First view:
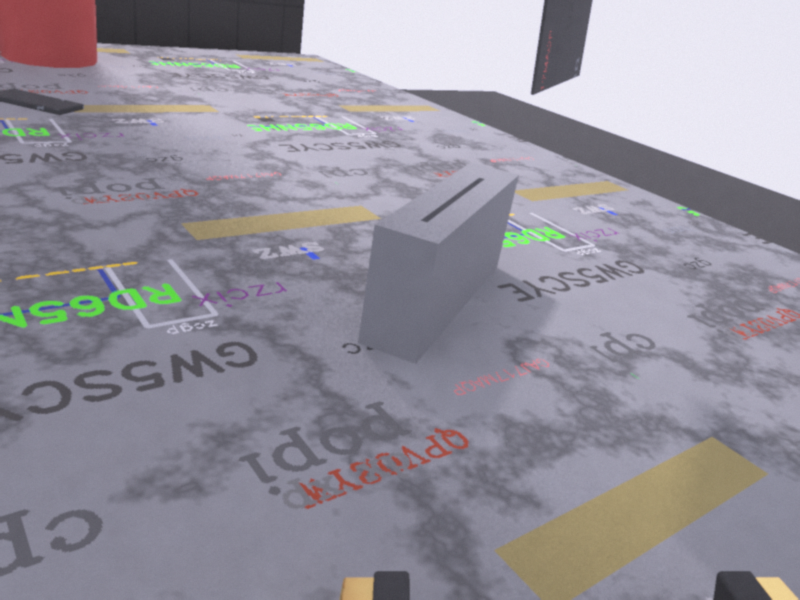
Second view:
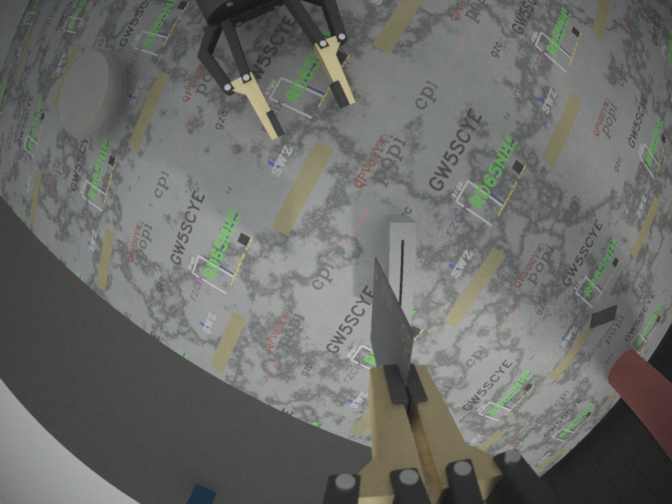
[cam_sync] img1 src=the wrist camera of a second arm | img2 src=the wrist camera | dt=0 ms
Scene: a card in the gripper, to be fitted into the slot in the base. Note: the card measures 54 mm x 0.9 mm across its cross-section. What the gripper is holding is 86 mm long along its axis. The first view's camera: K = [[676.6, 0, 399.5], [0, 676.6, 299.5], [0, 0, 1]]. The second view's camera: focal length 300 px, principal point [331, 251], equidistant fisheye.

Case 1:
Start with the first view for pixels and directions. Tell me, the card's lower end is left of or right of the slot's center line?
Right

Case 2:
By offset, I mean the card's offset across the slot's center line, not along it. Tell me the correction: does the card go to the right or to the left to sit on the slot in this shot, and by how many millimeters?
To the left, 22 millimeters
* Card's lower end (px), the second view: [373, 300]
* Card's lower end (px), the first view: [557, 84]

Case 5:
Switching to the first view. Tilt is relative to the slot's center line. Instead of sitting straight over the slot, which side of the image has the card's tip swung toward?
Right

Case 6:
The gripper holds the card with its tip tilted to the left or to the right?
The tip is tilted to the right.
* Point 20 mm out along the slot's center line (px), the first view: [468, 134]
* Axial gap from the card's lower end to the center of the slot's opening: 39 mm
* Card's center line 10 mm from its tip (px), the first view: [564, 46]
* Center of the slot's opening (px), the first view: [456, 197]
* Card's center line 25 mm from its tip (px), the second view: [379, 319]
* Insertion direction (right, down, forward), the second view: [0.09, -0.26, 0.96]
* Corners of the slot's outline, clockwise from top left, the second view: [401, 240], [404, 240], [401, 311], [398, 311]
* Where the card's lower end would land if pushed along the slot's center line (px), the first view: [525, 216]

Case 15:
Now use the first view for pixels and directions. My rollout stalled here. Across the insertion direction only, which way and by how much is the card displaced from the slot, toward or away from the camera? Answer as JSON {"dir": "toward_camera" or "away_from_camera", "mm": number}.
{"dir": "toward_camera", "mm": 5}

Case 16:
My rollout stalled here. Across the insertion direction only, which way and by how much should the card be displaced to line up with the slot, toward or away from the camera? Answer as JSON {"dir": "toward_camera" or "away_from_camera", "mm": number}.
{"dir": "away_from_camera", "mm": 5}

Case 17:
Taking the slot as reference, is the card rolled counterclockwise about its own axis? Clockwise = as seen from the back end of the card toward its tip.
No

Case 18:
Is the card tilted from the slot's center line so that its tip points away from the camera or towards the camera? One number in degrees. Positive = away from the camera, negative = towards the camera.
-1
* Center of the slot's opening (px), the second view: [401, 277]
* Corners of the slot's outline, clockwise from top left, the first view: [420, 220], [479, 177], [484, 179], [427, 222]
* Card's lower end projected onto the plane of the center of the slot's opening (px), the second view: [370, 277]
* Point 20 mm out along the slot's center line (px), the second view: [405, 287]
